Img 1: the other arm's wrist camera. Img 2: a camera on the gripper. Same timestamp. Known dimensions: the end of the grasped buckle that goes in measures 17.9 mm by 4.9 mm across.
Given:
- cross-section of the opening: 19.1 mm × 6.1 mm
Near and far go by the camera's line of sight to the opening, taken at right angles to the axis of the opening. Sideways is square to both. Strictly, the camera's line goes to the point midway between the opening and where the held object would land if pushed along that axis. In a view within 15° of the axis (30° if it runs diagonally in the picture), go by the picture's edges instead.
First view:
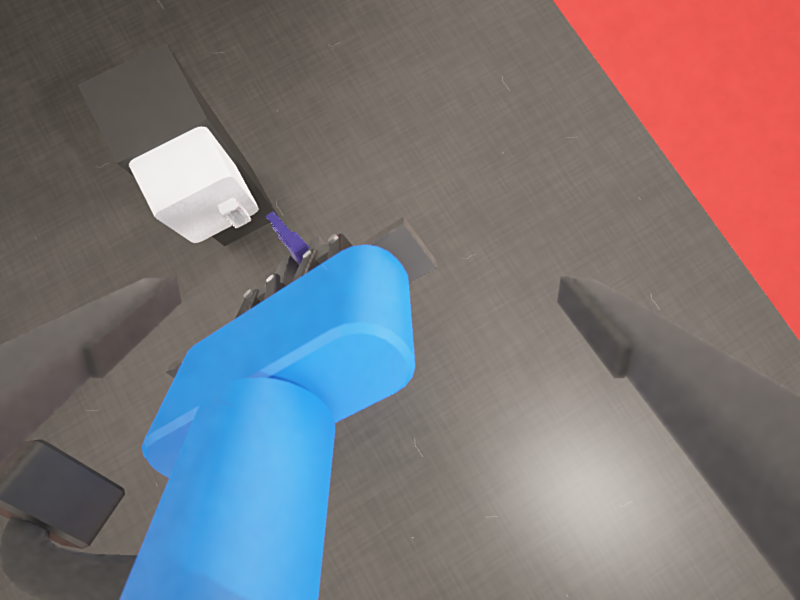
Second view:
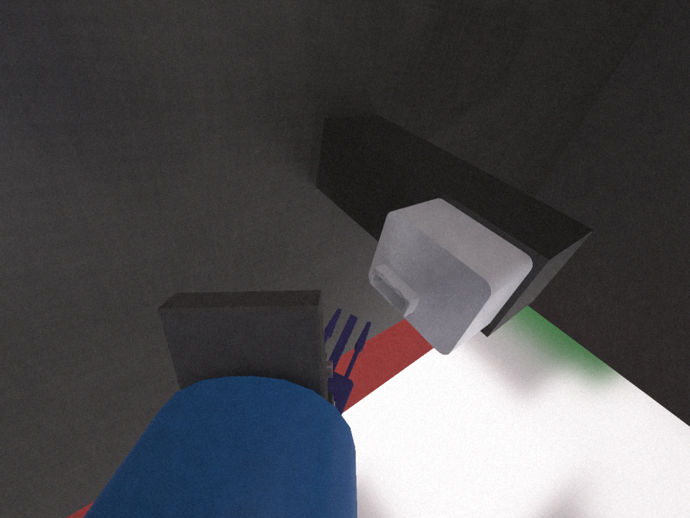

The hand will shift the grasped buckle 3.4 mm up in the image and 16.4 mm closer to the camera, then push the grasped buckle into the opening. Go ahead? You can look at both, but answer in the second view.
Not yet. Swing the grasped buckle's back end 32 deg up in the image and 7 deg farther from the camera, pivoting on its tip. Twist it 4 deg counterclockwise, as seen from its back end. Then make that move, and slide it straight in.

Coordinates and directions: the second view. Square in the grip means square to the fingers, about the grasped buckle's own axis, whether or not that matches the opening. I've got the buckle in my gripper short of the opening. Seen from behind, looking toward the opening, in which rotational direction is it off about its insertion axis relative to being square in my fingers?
Clockwise

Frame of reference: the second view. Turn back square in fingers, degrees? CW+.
-21°
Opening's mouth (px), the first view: [237, 218]
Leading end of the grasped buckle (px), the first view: [275, 224]
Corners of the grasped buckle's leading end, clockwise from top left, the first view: [265, 216], [273, 211], [285, 232], [278, 236]
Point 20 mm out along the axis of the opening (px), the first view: [254, 249]
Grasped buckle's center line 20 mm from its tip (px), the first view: [291, 242]
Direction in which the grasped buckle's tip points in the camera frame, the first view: [-0.56, -0.56, 0.60]
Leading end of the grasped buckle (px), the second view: [353, 317]
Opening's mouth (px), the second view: [388, 292]
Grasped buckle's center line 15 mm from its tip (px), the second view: [340, 346]
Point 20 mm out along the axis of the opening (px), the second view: [352, 309]
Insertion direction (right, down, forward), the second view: [0.79, -0.28, 0.55]
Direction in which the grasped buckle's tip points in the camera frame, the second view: [0.39, -0.67, 0.63]
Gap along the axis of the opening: 11.3 mm
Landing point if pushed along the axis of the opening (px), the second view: [372, 308]
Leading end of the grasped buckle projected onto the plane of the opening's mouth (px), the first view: [266, 207]

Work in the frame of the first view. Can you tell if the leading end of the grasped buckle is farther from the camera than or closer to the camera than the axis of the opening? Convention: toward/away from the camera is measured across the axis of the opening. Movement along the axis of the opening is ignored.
Farther

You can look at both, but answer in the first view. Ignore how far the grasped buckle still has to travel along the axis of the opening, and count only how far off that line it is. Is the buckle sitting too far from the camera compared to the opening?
Yes
